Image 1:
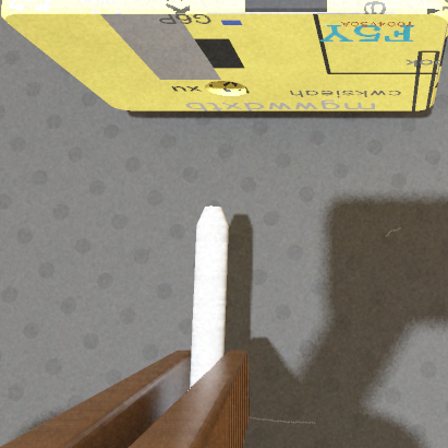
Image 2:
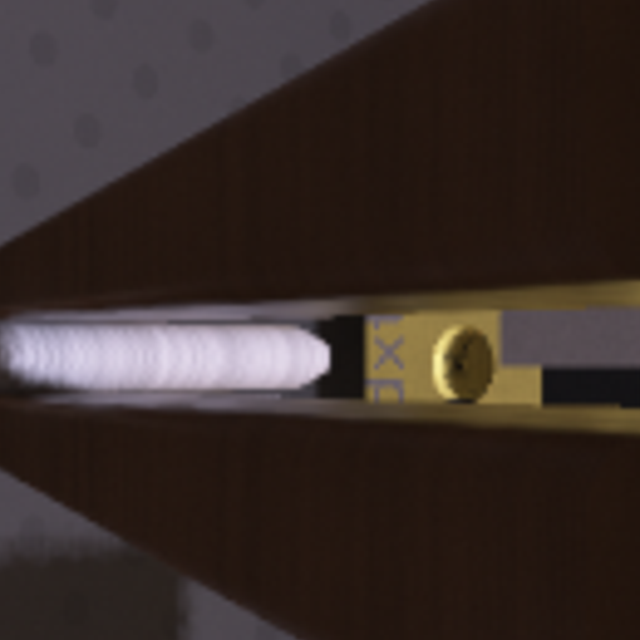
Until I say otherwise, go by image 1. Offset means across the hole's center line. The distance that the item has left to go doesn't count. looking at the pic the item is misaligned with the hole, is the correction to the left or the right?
to the right
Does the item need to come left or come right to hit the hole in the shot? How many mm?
Right, 1.6 mm
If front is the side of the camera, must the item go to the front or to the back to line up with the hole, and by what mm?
To the back, 3.2 mm.
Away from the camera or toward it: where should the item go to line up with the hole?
Away from it
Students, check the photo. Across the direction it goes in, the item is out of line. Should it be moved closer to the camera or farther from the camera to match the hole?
Farther
